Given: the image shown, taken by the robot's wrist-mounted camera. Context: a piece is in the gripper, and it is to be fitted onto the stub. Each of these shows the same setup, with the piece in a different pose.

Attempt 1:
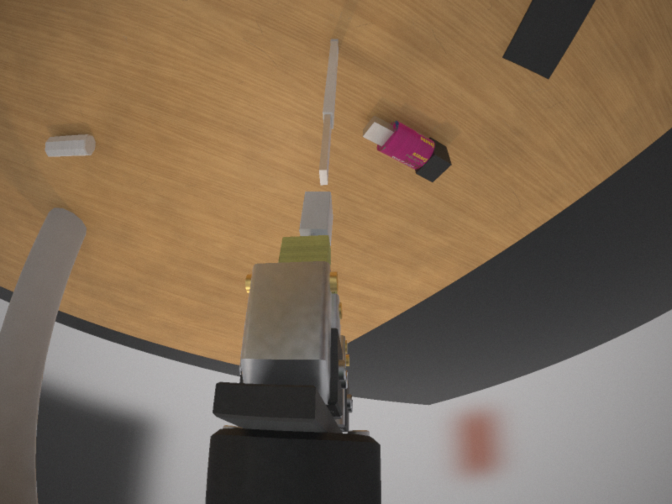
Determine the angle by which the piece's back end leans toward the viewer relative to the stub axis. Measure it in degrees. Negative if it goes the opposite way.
-0.2

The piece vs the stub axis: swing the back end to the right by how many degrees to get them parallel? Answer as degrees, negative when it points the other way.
+1.5

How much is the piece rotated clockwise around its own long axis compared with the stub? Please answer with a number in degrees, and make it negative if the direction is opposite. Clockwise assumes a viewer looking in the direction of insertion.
-0.7

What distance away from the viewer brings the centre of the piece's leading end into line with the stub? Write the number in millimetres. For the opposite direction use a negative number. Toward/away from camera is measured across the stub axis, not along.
+4.5

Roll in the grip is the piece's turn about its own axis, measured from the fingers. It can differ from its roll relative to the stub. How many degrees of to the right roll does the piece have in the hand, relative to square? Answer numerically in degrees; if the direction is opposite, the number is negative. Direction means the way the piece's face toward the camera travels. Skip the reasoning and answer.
+1.6

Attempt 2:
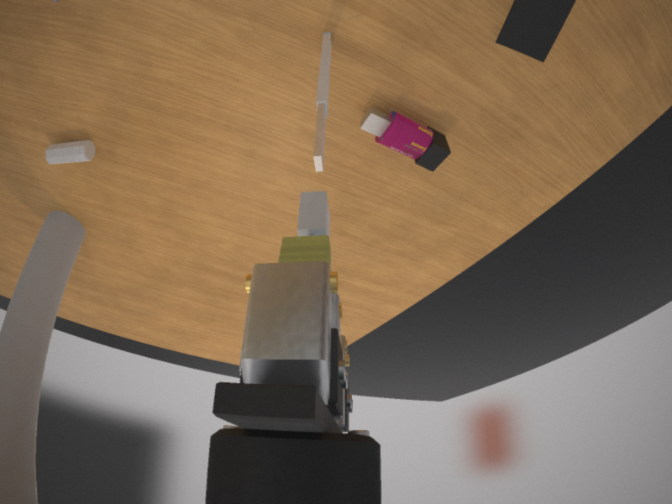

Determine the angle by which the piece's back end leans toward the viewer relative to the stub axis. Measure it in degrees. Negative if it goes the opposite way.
0.0

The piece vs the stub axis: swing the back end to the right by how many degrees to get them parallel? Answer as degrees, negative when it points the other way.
0.0

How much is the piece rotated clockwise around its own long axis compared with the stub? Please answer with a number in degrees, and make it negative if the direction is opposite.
0.0

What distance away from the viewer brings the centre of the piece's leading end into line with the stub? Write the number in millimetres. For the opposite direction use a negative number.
0.0

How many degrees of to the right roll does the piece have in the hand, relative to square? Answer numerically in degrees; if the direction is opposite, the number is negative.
0.0

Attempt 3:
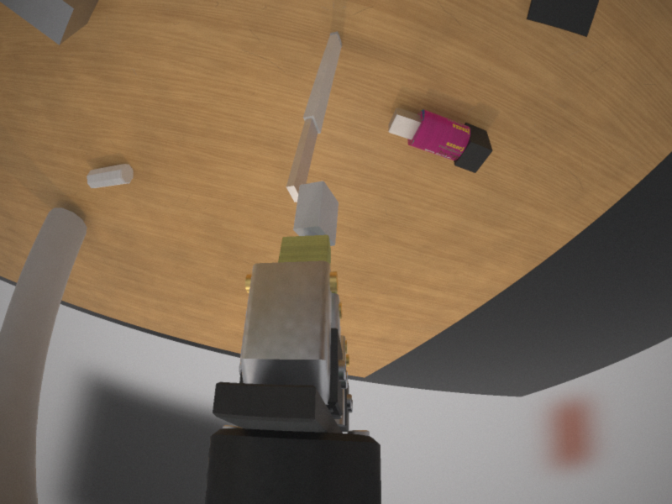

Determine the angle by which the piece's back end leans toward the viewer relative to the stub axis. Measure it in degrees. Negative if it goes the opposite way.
-9.1

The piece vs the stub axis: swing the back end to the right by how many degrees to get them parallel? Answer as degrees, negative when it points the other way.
-3.9

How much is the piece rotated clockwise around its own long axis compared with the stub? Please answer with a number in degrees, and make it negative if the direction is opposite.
-3.6

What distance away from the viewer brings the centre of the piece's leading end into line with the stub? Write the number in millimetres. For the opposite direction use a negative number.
+4.8

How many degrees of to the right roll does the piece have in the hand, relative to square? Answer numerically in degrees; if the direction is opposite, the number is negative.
-15.5

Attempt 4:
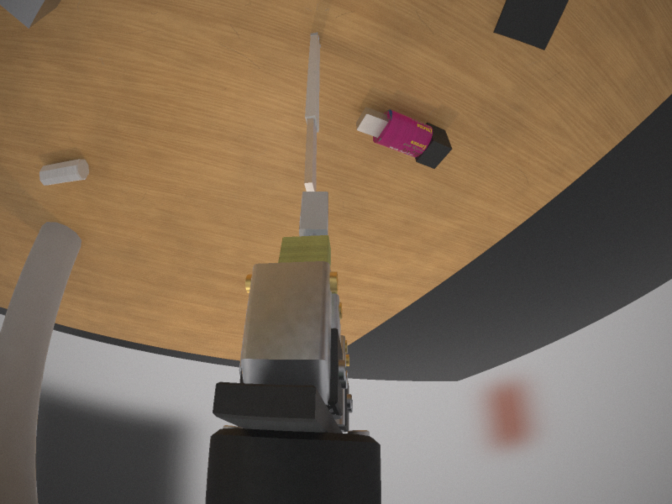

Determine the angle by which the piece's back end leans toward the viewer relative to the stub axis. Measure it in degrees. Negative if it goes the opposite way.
+2.3

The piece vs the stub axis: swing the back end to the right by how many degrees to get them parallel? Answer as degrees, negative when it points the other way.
+2.2

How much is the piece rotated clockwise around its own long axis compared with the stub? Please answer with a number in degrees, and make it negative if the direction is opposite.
+8.5

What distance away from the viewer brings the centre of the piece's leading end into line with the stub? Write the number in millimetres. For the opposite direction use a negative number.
+1.9

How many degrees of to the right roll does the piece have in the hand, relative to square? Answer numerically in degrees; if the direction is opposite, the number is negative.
+5.5

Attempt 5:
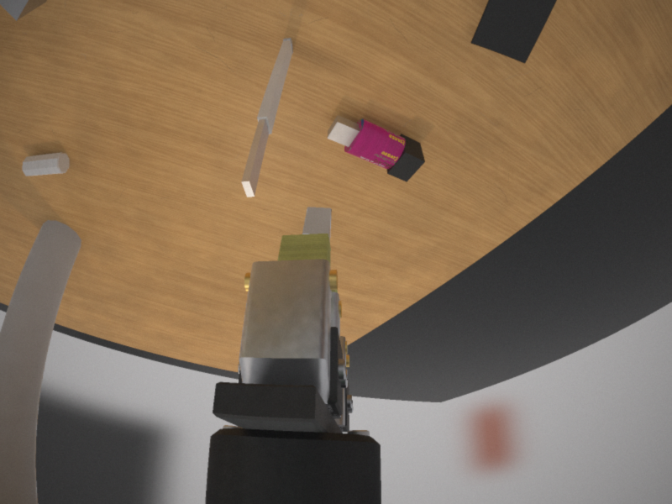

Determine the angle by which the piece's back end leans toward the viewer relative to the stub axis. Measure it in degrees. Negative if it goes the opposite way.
+15.6

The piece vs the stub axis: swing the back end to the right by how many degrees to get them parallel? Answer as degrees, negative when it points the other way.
+4.7

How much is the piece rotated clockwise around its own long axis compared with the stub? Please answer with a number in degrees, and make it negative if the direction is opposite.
+6.9

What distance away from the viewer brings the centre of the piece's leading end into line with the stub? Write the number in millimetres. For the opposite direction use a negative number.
-5.8

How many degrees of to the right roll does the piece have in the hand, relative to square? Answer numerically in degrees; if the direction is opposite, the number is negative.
+6.9

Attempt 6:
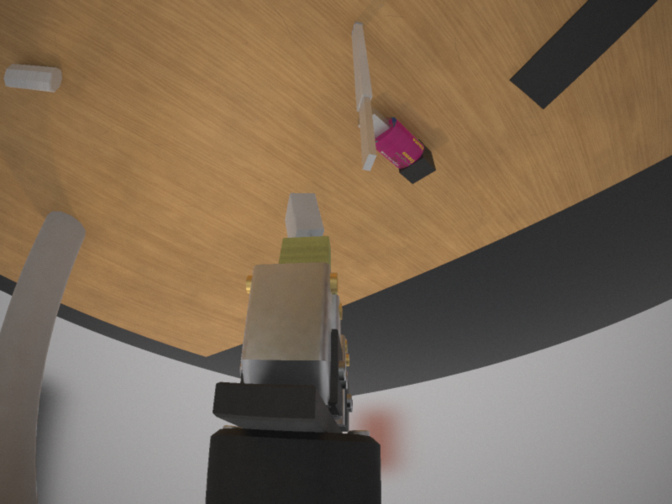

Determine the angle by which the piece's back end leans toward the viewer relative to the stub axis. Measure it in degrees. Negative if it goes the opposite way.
+2.6

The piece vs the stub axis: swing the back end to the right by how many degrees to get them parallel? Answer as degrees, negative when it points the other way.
-13.0

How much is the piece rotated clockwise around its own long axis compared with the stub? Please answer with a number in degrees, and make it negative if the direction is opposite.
+0.8

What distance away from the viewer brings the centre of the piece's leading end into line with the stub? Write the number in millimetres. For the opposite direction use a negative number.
-7.5

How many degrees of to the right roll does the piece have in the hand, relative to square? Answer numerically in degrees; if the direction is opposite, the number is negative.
+18.3

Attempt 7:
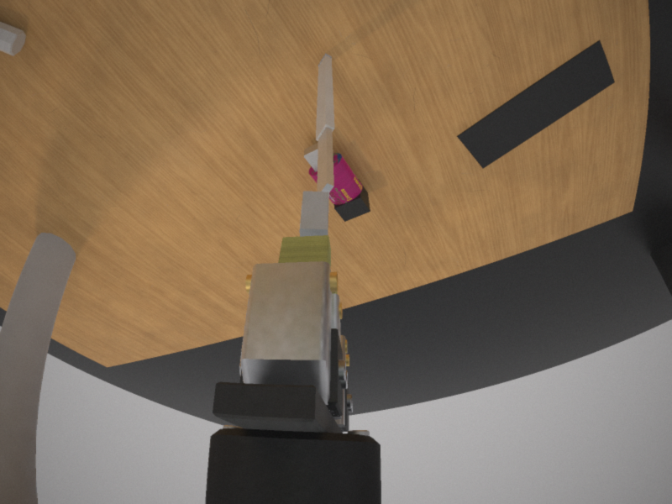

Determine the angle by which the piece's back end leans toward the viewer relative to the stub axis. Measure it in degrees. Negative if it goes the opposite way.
-3.9

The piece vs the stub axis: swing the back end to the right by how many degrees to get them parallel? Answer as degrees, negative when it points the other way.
+1.7

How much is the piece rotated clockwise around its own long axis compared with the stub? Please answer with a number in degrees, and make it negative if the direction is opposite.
-26.3

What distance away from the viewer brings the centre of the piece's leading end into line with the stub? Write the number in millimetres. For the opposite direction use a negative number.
+1.9

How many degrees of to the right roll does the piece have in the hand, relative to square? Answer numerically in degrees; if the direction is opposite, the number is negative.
+7.6

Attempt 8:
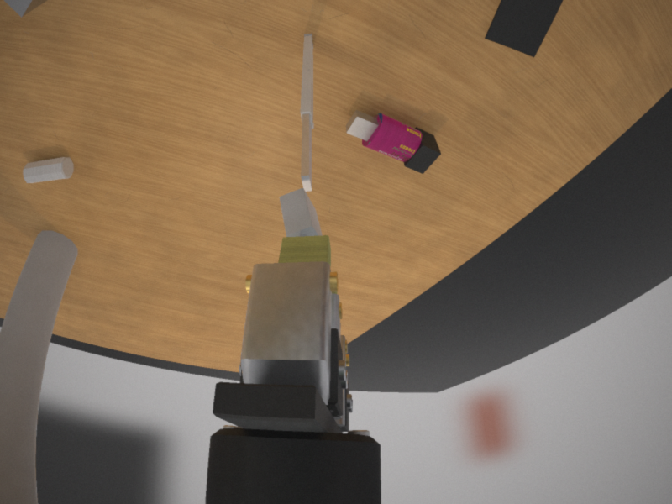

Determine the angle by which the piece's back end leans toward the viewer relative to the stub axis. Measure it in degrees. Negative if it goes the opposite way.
-1.3

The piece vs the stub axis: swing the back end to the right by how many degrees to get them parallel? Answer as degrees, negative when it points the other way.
-10.3

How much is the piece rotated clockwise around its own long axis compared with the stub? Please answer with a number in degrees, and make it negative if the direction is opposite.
-11.7

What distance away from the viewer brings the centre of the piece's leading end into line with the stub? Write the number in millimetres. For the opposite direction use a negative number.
-0.9

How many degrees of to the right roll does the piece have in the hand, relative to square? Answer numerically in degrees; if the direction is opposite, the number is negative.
-12.1
